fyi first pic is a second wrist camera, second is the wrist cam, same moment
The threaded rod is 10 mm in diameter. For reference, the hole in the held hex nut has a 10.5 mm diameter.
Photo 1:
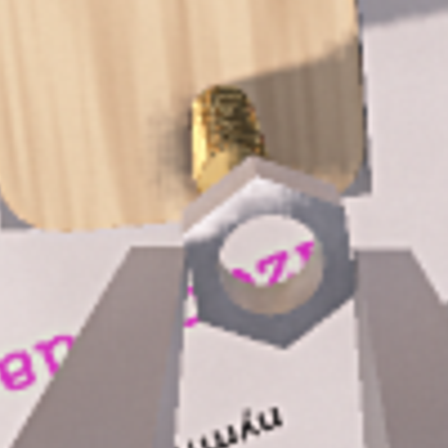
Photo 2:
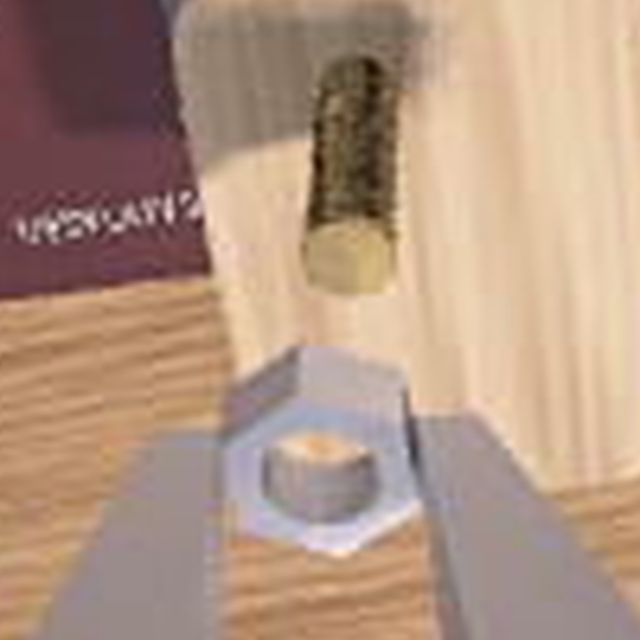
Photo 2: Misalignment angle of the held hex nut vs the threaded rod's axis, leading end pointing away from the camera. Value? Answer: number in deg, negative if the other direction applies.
0
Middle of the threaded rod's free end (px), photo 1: (236, 183)
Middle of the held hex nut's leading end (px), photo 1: (264, 238)
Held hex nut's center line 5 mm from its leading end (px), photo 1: (268, 253)
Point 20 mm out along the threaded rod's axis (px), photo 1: (246, 235)
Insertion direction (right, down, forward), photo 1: [-0.08, -0.17, 0.98]
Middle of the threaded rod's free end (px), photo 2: (349, 260)
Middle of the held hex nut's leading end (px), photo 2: (323, 419)
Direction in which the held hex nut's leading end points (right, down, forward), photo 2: [-0.05, -0.38, 0.92]
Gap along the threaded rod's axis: 25 mm
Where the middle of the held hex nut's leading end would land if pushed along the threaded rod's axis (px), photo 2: (334, 270)
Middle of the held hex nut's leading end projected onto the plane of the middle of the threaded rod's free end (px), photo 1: (249, 174)
